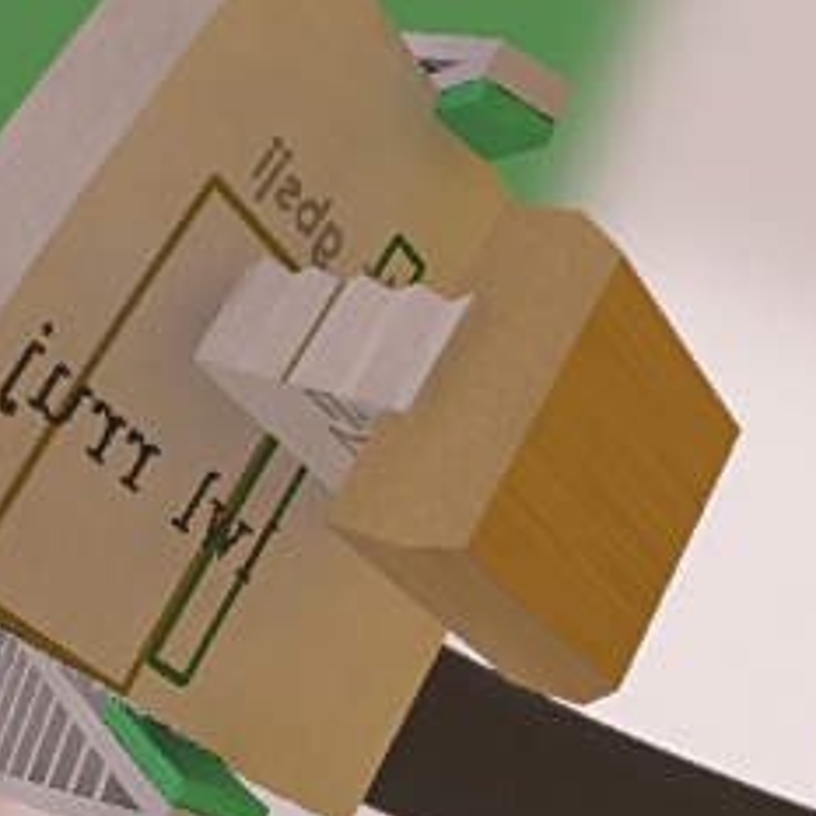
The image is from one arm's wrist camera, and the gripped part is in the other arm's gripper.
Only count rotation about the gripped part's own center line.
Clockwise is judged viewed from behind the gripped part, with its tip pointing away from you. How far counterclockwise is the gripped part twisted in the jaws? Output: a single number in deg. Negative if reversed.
12
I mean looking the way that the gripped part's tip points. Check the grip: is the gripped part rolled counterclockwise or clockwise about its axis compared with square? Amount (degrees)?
12 degrees counterclockwise
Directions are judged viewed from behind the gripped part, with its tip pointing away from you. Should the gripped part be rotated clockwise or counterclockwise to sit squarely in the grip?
Clockwise
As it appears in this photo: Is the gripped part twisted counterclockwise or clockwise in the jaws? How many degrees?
12 degrees clockwise
